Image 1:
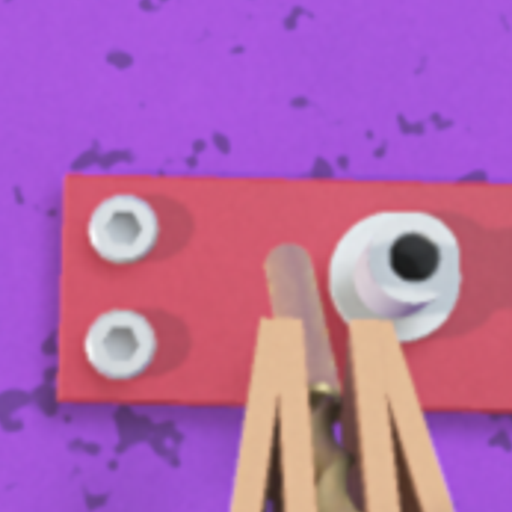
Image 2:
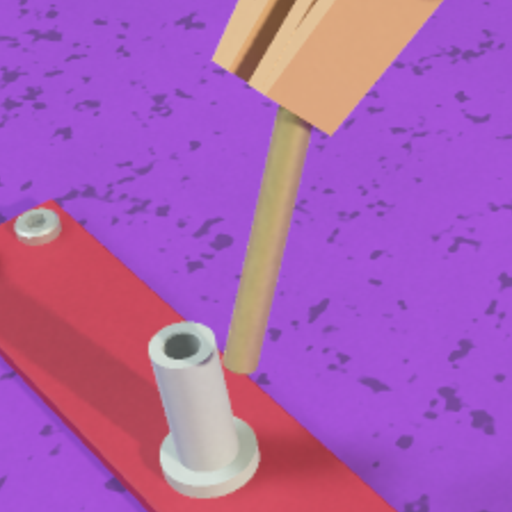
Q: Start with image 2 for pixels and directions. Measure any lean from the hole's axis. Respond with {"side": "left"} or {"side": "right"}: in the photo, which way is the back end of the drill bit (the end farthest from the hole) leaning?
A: {"side": "right"}
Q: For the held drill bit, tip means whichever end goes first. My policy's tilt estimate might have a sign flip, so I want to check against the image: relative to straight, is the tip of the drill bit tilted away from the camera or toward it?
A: The tip is tilted toward the camera.
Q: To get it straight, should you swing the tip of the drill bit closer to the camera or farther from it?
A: farther
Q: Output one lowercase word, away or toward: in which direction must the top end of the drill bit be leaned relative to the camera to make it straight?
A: toward
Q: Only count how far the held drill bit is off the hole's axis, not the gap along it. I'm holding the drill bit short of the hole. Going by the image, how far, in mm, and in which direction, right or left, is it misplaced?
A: 5.2 mm, right
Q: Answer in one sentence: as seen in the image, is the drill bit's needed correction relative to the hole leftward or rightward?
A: Its needed correction is leftward.
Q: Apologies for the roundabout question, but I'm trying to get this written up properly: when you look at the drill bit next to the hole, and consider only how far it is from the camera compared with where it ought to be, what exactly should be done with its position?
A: Move it farther from the camera
